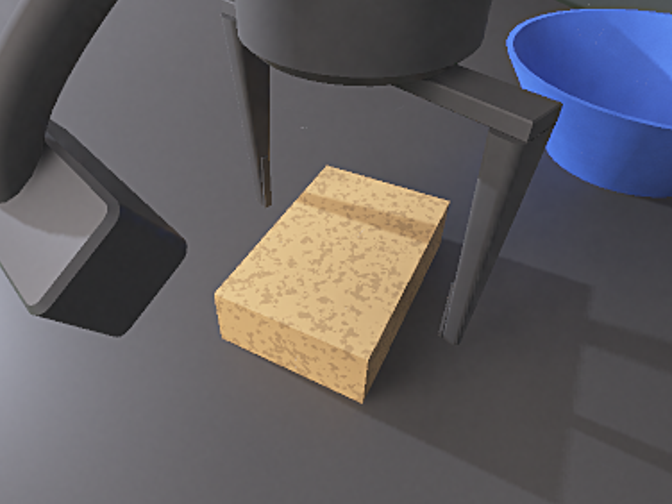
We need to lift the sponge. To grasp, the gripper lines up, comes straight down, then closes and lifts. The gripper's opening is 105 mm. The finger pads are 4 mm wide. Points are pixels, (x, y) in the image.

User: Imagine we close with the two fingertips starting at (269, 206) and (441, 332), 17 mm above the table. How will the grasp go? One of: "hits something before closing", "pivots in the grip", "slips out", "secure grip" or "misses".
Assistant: secure grip
